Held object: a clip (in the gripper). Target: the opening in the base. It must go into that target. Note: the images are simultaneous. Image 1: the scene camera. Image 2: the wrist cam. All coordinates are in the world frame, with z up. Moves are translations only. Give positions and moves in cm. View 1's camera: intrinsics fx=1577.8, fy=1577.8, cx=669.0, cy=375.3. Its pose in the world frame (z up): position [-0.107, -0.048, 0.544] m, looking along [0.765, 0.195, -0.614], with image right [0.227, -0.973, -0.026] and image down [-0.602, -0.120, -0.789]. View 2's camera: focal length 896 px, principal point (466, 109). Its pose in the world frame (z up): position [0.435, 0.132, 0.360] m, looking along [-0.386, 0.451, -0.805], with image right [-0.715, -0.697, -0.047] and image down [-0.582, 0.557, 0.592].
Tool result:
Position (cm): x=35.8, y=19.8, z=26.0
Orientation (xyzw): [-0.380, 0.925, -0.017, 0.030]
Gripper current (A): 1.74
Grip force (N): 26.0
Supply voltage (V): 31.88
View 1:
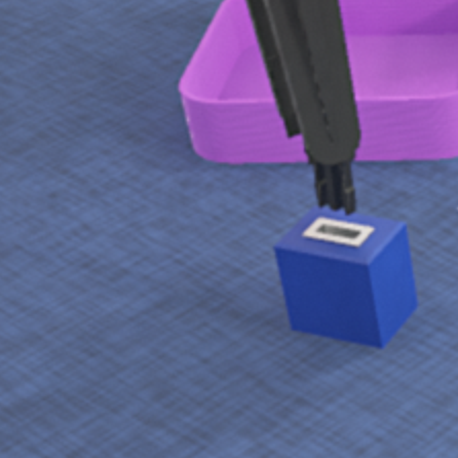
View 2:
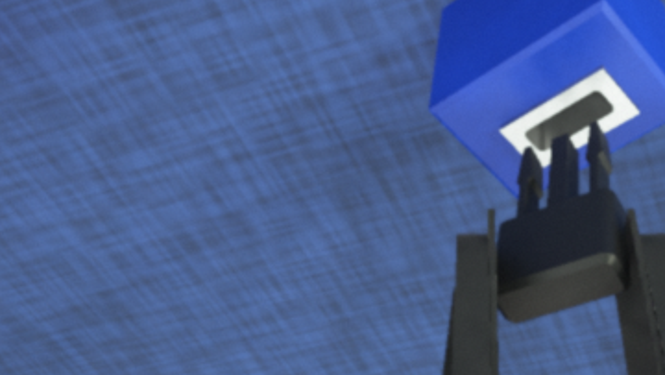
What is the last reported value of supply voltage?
31.88 V
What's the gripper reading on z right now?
26.0 cm
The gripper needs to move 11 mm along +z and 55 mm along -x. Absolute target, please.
x=30.3, y=19.8, z=27.1
